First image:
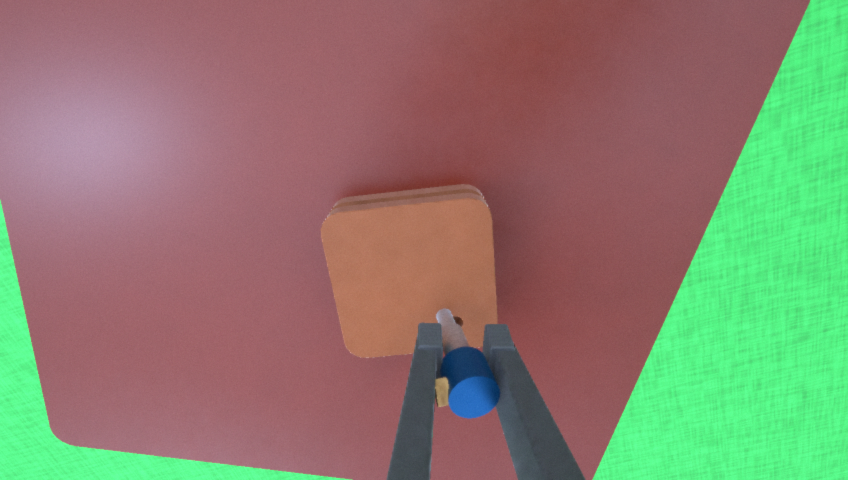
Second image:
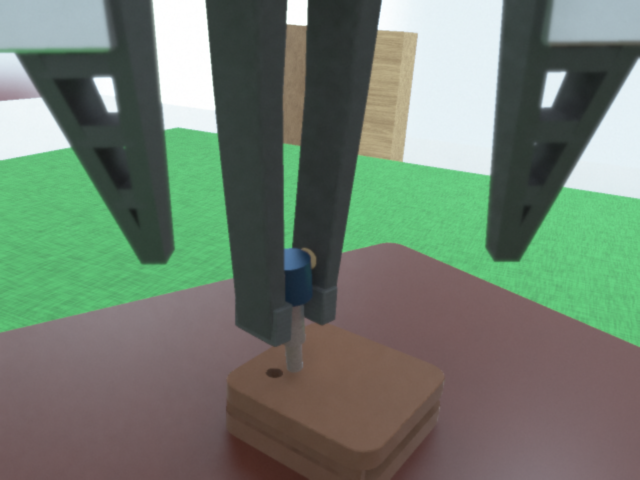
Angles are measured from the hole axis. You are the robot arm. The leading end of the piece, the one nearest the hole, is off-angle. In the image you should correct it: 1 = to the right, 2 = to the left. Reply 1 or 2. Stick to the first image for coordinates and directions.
1

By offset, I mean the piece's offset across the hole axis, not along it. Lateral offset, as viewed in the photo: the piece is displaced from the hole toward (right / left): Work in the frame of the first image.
Left

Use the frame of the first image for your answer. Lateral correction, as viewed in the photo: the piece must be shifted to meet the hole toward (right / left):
Right

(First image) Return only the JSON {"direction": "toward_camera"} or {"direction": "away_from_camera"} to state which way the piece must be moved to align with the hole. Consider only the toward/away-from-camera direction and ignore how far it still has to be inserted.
{"direction": "away_from_camera"}
